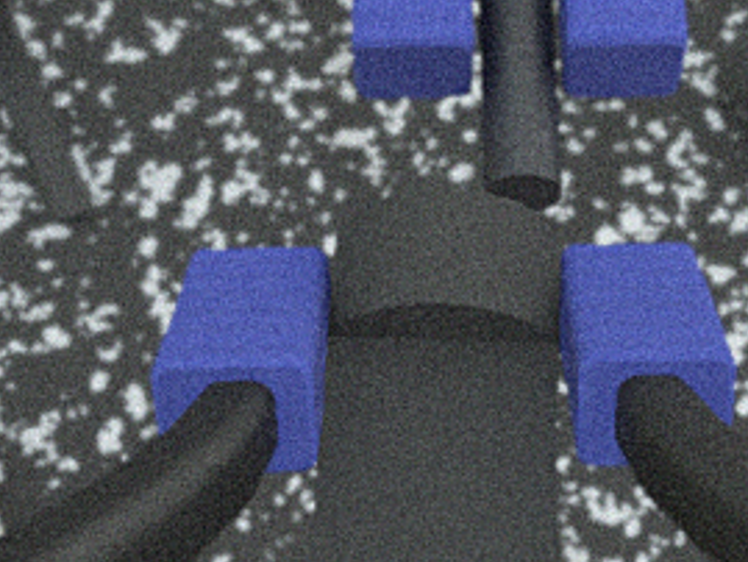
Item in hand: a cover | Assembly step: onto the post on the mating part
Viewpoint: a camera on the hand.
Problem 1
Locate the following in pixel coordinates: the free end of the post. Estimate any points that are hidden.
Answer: (523, 195)
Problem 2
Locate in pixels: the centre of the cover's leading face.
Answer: (448, 244)
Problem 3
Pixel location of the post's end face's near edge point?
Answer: (523, 174)
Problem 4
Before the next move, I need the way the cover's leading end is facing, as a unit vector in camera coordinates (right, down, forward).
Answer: [0.02, -0.90, 0.43]
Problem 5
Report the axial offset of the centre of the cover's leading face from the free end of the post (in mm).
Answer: 9.7
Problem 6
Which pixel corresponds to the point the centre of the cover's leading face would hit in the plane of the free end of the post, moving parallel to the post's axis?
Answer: (446, 138)
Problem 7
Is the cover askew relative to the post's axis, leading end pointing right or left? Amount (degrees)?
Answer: 3° right
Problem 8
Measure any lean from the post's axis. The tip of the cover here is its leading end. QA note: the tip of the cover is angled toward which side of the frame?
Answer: Right
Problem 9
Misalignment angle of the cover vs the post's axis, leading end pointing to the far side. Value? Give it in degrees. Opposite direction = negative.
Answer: 1
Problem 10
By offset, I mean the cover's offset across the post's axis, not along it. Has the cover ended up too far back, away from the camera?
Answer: No
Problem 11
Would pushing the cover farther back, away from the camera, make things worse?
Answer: No
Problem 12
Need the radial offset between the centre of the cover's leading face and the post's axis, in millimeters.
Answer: 11.4
